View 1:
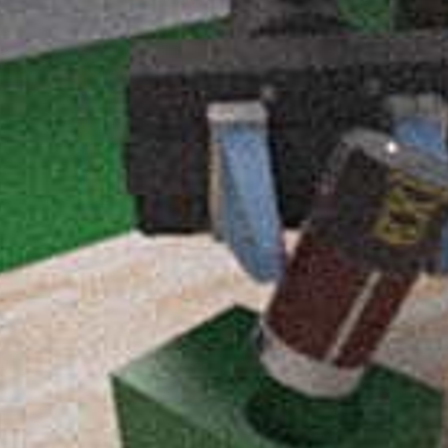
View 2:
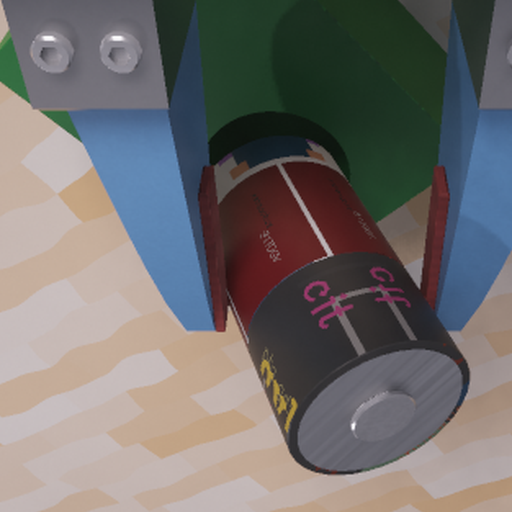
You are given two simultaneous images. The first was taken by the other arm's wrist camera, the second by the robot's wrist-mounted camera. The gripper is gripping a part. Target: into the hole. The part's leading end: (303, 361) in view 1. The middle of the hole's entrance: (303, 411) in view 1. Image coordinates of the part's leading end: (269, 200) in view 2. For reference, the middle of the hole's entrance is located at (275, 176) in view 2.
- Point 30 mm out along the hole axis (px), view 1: (308, 323)
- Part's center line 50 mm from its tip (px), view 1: (386, 201)
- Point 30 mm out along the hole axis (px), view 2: (265, 262)
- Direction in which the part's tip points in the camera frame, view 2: [-0.35, -0.65, 0.68]
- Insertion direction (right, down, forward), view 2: [0.02, -0.69, 0.73]
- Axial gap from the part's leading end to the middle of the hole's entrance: 14.9 mm
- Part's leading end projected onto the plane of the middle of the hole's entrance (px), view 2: (273, 160)
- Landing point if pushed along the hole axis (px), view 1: (301, 402)

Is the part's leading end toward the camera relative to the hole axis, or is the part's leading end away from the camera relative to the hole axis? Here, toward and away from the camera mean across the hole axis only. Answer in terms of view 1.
Away

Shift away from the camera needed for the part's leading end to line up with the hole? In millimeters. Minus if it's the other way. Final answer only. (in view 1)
-4.3

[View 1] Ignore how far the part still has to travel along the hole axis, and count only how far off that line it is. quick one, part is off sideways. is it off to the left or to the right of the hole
to the left

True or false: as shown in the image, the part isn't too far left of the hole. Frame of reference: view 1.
False

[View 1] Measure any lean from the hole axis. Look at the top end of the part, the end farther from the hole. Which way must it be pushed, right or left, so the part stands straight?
Left

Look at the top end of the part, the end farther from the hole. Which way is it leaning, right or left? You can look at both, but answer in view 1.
Right
